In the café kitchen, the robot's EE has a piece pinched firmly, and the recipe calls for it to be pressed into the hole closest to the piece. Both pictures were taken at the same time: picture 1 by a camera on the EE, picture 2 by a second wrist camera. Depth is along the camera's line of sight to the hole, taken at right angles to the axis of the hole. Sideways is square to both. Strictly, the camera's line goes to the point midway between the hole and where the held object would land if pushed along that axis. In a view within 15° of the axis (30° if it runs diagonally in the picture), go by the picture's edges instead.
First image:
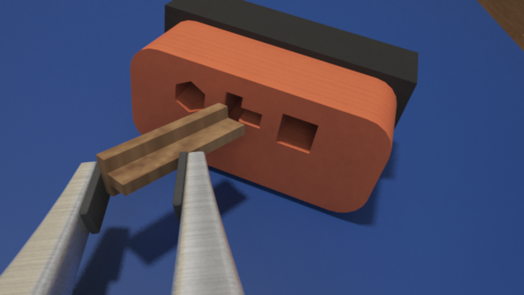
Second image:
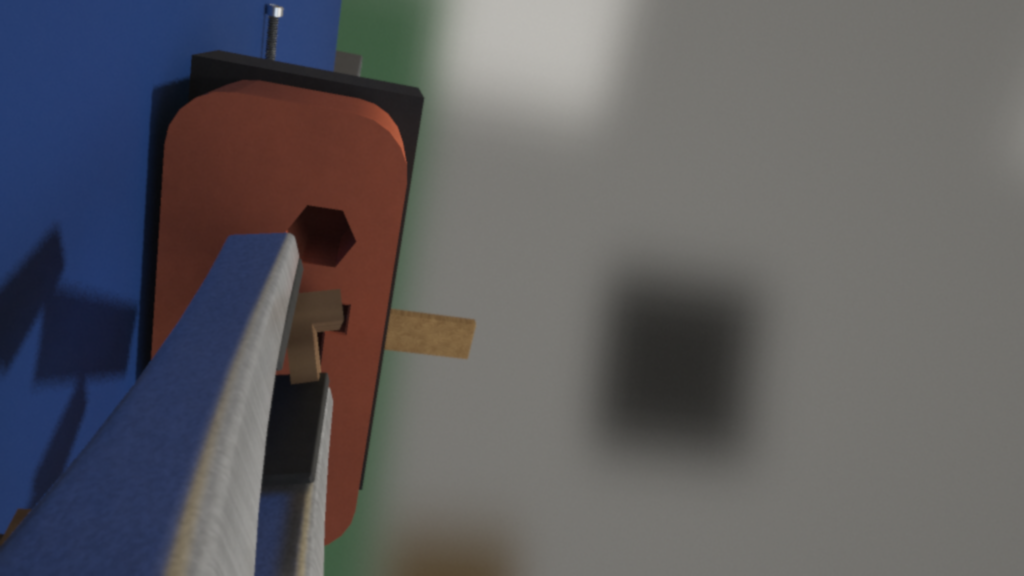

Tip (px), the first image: (232, 123)
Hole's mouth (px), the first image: (241, 115)
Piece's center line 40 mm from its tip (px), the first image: (138, 169)
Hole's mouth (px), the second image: (309, 333)
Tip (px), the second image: (308, 342)
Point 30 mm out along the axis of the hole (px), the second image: (295, 396)
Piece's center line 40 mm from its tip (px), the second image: (301, 339)
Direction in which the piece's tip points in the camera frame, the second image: [-0.22, 0.09, 0.97]
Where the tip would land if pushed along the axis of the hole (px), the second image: (311, 328)
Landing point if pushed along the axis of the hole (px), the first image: (239, 113)

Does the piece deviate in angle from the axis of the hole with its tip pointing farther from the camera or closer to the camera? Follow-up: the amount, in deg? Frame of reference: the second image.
Farther, 23.9°

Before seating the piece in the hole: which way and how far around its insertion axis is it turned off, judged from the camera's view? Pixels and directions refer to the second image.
counterclockwise 13.8°

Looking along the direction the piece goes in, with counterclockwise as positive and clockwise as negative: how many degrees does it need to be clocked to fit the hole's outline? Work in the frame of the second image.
-13.8°

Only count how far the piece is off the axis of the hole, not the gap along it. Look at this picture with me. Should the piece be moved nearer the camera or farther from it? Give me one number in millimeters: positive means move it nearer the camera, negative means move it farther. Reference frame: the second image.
-1.1 mm

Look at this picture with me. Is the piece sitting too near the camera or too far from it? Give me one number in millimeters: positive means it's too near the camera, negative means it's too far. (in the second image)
+1.1 mm

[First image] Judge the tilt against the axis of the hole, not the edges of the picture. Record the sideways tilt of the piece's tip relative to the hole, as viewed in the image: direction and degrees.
Right, 22.5°

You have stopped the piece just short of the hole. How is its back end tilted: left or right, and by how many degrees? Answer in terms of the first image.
Left, 22.5°
